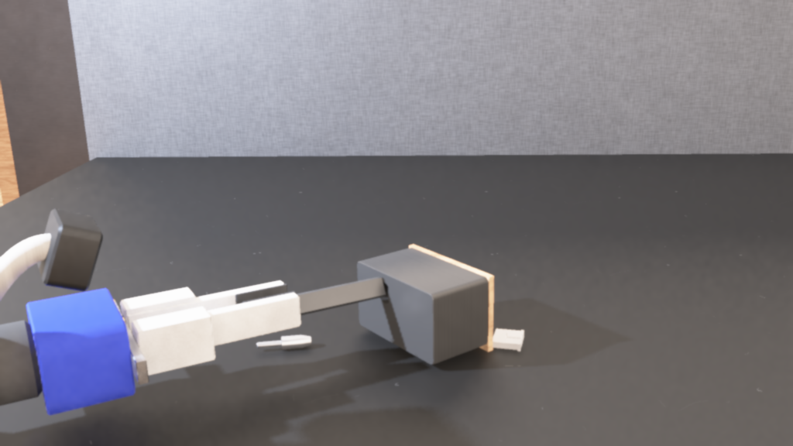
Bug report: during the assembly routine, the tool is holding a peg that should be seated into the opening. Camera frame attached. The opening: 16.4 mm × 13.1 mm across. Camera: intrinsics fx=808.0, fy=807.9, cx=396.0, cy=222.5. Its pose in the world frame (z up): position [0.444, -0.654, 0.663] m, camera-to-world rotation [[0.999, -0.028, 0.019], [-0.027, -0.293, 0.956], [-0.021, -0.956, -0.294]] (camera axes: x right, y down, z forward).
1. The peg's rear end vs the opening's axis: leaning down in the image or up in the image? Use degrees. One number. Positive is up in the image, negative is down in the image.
4
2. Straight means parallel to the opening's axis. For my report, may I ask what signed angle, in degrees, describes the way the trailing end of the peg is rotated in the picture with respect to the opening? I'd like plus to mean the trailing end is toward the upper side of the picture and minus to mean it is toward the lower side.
+4°
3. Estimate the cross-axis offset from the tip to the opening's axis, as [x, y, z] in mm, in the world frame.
[1.0, -1.4, -4.4]
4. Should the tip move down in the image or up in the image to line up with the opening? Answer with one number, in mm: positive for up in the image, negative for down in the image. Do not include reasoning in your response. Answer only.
-5
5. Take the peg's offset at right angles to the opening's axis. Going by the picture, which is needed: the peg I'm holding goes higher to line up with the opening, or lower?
lower
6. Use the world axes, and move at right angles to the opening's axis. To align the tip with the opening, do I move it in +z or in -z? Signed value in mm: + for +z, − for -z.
-4
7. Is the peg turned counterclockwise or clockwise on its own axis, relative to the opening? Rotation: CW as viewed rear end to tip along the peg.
Counterclockwise
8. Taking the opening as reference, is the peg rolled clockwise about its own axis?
No
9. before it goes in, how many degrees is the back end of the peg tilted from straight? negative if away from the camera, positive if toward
-8°
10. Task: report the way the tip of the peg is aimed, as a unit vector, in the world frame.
[0.90, 0.44, 0.00]
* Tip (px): (381, 286)
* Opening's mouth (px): (384, 292)
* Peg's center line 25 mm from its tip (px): (350, 293)
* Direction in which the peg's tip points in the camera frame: [0.88, -0.16, 0.44]
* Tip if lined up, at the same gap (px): (382, 293)
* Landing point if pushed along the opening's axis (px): (382, 286)
